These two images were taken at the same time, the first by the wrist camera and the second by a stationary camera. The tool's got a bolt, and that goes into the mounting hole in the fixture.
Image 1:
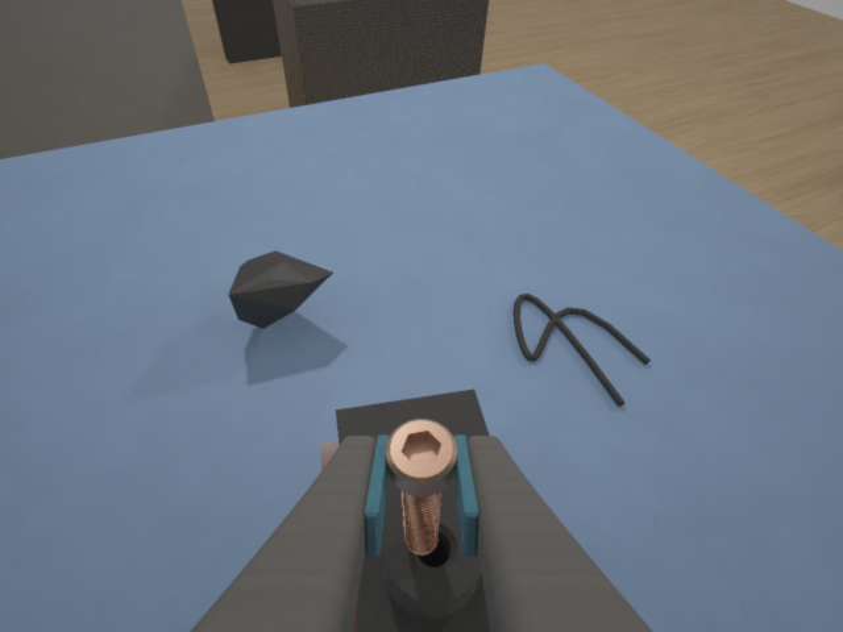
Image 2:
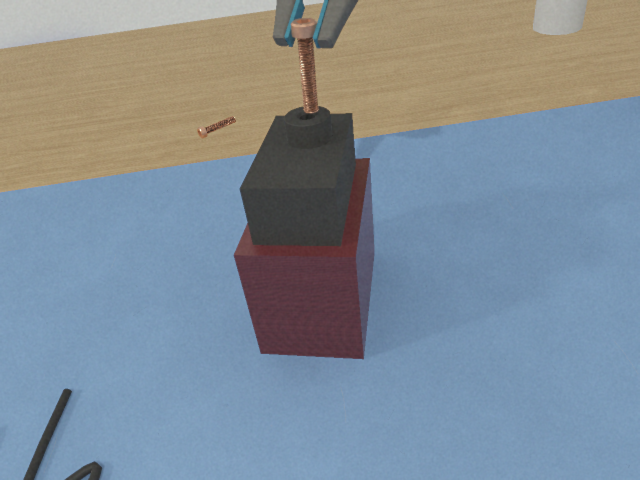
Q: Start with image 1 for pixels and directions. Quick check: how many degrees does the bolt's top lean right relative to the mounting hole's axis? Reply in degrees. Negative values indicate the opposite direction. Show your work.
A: Bottom at (421, 538)
30 mm back along its center line: (421, 484)
If it were straight, that would be at (427, 484)
The difference has a component of 6.0 px left
At about 5.14 px/mm, that's 6.0 / 5.14 = 1.2 mm
Its top leans asin(1.2 / 30) = 2° that way, so its bottom points right
Answer: -2
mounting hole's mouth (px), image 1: (433, 546)
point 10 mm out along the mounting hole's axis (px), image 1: (436, 531)
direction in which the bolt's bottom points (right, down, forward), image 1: [0.00, 0.68, 0.74]
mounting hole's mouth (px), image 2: (306, 115)
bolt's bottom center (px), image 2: (311, 110)
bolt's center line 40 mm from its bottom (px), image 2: (304, 31)
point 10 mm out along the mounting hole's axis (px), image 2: (304, 97)
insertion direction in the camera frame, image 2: [0.10, 0.78, 0.61]
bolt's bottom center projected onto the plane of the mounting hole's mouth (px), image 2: (311, 116)
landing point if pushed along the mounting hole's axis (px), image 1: (420, 542)
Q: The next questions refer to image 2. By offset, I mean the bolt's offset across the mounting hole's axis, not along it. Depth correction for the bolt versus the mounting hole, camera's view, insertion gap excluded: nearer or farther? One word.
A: farther
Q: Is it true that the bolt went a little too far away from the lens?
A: No
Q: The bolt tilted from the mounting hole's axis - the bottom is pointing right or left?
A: left
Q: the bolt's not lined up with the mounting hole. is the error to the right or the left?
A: to the right
